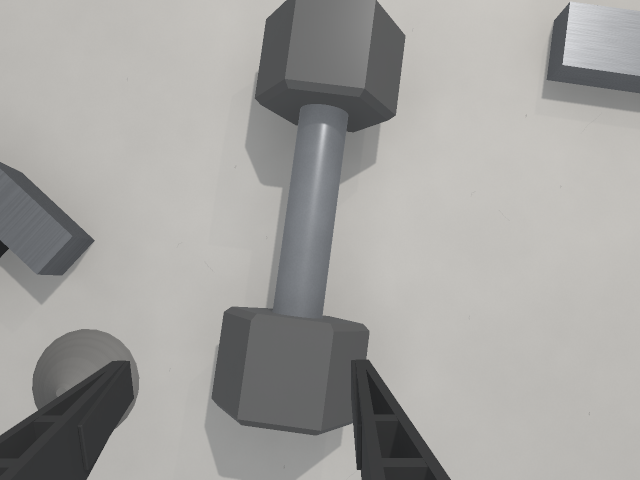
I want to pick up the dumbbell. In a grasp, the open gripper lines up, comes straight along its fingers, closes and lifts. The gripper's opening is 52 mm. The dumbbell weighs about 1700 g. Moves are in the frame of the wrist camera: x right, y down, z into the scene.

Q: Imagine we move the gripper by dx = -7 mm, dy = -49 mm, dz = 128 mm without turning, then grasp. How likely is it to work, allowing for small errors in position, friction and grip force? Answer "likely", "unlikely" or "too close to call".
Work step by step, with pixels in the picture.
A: Open fingertips: [210, 207] and [320, 206]
Their height above the table: 37 mm
Way in: a finger hits the dumbbell at [320, 218].
Answer: unlikely

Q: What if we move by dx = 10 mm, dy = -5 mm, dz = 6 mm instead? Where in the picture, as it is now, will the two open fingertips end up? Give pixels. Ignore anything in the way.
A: [181, 353] and [391, 352]

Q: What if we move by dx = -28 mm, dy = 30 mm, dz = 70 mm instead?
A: [123, 412] and [264, 412]
